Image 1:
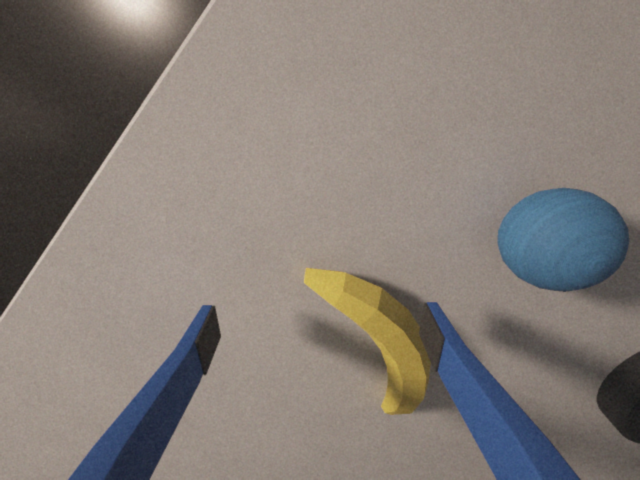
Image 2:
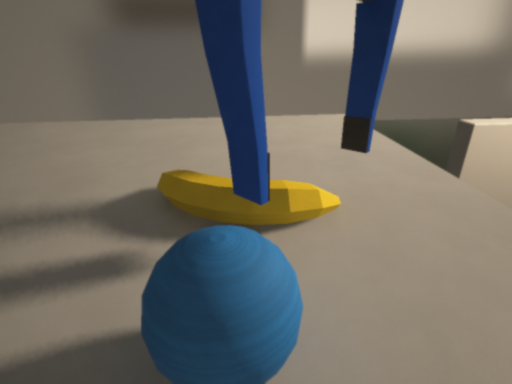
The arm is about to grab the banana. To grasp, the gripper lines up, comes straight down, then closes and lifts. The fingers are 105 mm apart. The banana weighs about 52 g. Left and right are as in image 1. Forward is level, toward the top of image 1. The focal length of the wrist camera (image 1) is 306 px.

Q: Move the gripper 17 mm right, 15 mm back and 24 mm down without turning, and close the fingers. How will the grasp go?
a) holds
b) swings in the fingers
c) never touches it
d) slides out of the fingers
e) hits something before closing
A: a

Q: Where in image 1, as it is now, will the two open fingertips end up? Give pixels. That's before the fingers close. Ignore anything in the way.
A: [260, 312] and [433, 310]

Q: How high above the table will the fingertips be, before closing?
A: 2 mm

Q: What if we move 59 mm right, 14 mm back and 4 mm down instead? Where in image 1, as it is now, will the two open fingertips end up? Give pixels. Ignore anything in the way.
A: [331, 335] and [521, 332]
